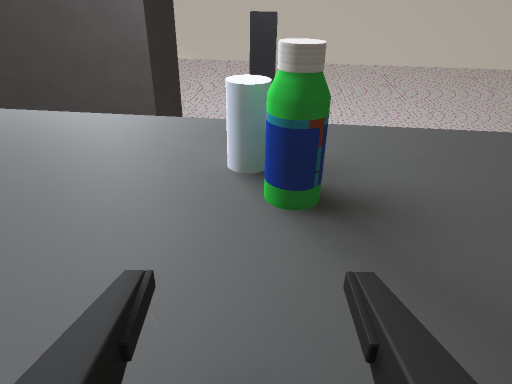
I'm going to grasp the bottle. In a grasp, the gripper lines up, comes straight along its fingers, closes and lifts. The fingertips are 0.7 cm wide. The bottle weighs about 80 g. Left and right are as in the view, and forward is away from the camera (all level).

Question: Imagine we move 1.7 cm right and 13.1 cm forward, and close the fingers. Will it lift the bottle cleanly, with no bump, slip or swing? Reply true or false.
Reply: false

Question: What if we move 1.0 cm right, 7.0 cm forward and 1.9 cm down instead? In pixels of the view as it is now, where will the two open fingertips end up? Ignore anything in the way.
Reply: [210, 213] and [330, 215]

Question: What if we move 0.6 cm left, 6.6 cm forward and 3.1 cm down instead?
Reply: [180, 236] and [298, 238]
